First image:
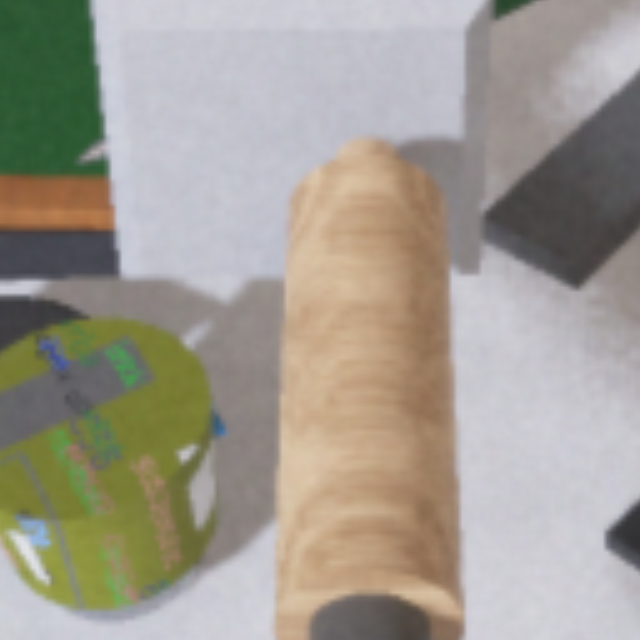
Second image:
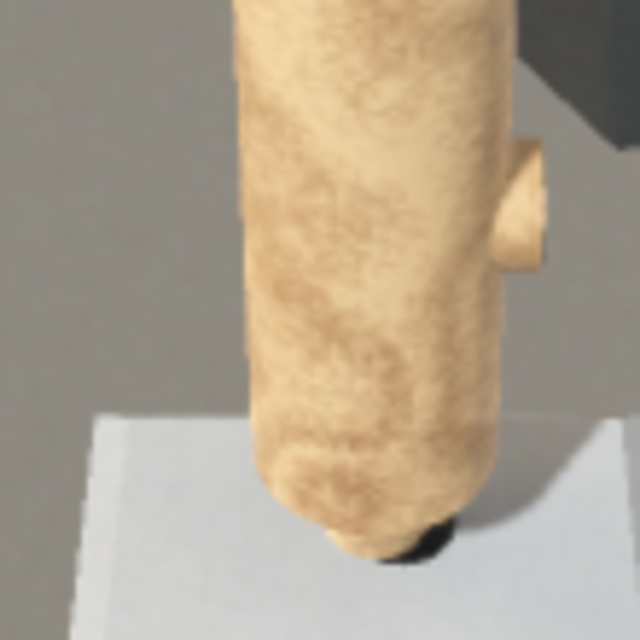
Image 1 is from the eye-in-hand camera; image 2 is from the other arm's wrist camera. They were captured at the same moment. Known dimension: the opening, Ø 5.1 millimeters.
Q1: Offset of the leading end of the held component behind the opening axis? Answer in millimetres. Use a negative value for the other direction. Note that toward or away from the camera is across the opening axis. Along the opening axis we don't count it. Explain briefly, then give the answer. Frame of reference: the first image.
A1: The first image: tip at (367, 160), opening at (367, 171)
The second image: tip at (374, 521), opening at (401, 523)
Let g be the gap along the axis, d the offset away from the first image's camera, and s the offset to the right in the first image
s ≈ 0.0 mm
In the first image it looks -0.8 mm out along the axis: 0.68 g + 0.73 d = -0.8
In the second image it looks -1.2 mm across the axis (right is positive): 1.0 d - 0.02 s = -1.2
Solving: g = 0.1 mm, d = -1.2 mm
=> -1.2
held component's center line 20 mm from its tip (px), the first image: (368, 371)
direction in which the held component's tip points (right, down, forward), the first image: [-0.02, -0.65, 0.76]
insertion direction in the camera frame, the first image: [-0.02, -0.65, 0.76]
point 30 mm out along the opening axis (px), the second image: (406, 10)
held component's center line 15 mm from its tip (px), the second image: (374, 286)
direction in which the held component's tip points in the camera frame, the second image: [0.00, 0.79, 0.61]
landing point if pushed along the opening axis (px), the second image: (374, 523)
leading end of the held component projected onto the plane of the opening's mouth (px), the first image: (367, 159)
